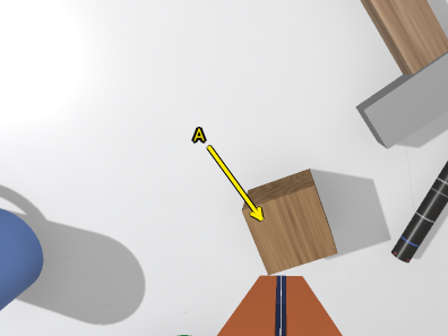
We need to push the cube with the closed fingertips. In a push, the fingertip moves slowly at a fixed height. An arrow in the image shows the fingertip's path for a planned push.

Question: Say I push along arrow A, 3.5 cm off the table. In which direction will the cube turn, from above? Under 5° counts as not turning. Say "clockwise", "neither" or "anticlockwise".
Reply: anticlockwise

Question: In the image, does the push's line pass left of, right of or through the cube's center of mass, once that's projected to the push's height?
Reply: Left of it

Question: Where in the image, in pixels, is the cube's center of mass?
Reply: (289, 219)

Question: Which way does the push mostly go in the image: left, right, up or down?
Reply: down
